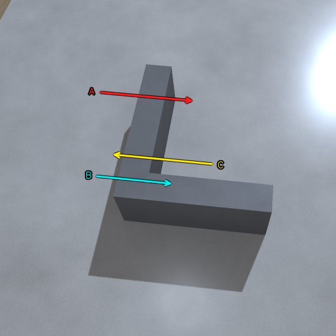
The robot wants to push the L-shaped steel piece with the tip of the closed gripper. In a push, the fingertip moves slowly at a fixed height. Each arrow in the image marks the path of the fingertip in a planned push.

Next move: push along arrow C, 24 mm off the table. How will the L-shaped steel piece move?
It slides along with almost no turn.
